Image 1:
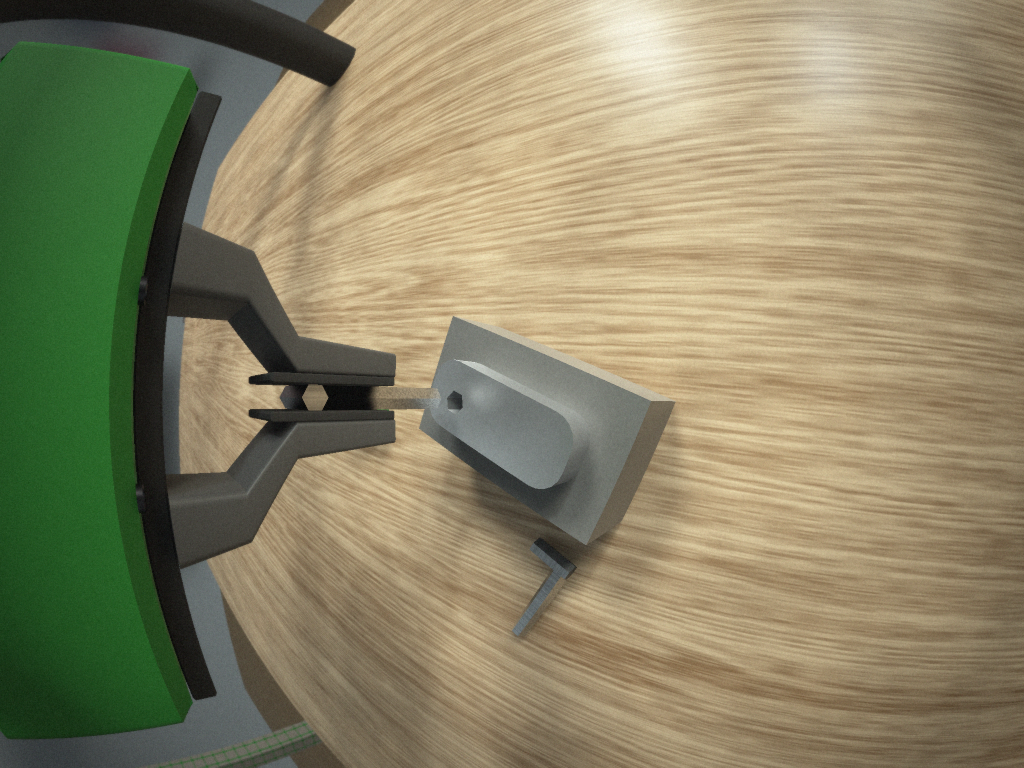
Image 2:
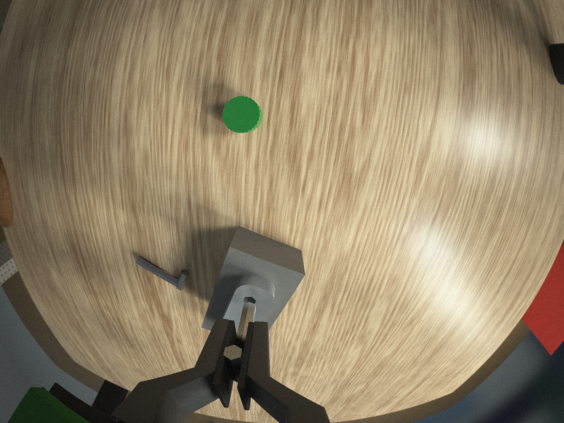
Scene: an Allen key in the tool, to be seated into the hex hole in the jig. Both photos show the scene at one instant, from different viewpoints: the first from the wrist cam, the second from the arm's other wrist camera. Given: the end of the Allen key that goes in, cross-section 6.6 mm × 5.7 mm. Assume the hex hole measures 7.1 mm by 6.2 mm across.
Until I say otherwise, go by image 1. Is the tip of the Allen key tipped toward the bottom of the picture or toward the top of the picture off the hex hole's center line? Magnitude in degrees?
Up, 0.8°
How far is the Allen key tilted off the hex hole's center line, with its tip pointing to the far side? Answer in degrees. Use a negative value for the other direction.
-2.3
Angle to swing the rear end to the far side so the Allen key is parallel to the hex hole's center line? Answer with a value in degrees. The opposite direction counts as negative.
-2.3
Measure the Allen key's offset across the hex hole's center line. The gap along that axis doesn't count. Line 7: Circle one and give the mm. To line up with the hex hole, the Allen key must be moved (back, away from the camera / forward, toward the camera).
Forward, toward the camera, 2 mm
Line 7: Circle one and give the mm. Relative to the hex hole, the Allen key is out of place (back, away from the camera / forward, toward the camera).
Back, away from the camera, 2 mm
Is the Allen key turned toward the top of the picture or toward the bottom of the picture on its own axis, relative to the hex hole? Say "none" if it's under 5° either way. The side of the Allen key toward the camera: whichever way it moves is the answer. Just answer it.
Up
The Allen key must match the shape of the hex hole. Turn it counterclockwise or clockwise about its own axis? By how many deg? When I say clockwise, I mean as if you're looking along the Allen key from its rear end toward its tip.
Clockwise, 23.2°
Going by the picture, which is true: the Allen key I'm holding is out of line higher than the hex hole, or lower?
higher
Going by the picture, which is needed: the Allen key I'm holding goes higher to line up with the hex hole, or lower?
lower
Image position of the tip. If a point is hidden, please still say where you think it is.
(434, 398)
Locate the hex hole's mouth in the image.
(454, 402)
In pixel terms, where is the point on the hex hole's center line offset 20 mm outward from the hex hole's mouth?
(400, 401)
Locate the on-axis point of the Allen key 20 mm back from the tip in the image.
(374, 398)
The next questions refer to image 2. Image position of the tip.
(250, 306)
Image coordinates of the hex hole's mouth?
(249, 301)
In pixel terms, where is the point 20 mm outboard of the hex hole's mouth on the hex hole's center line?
(244, 330)
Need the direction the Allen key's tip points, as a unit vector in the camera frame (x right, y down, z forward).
[0.01, -0.32, 0.95]
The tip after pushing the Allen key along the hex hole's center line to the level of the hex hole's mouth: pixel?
(251, 298)
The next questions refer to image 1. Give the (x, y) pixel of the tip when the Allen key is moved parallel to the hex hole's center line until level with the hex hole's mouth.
(449, 398)
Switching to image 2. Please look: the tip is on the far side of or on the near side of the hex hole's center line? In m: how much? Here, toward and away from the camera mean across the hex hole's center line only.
Near side, 0.002 m
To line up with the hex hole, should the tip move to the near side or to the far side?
Far side
